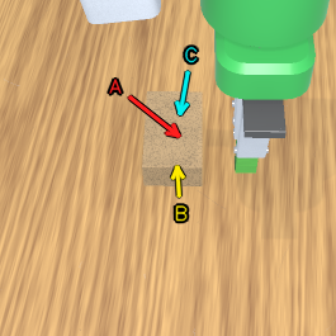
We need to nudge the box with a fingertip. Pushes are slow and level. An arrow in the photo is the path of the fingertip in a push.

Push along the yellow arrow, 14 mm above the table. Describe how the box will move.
It slides along with almost no turn.
